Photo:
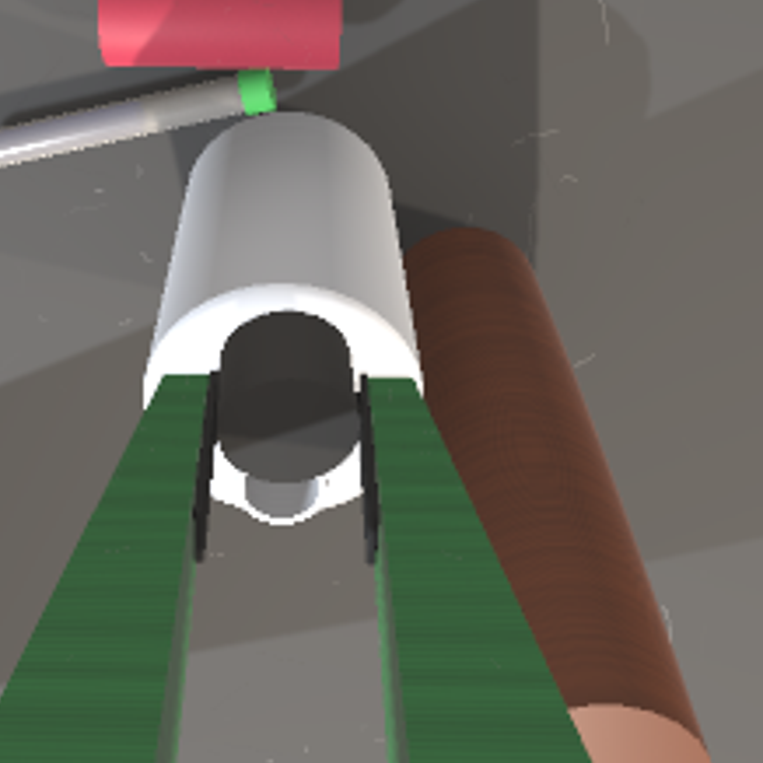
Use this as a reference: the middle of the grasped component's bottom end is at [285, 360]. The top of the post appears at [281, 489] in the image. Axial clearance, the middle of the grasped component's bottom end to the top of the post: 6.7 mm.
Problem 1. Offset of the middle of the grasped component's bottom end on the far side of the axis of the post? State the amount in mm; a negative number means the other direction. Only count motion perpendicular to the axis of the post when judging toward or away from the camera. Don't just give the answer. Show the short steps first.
Leading end at [285, 360], post at [281, 489]
Gap along the axis ≈ 6.7 mm
Pushed straight on, it lands at [285, 328]
Its miss has a component of 160.0 px nearer to the camera
Scale that way ≈ 5.06 px/mm
Offset = 160.0 / 5.06 = 31.6 mm
Final answer: -31.6
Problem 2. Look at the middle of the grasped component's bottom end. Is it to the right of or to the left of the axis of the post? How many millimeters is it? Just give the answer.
Right, 0.1 mm
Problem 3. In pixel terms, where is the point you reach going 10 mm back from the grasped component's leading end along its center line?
[288, 417]
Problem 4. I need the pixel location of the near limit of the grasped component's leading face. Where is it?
[286, 308]
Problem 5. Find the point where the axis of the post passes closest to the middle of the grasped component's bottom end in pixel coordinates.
[280, 525]
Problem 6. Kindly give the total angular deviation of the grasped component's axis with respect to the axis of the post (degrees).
6 degrees
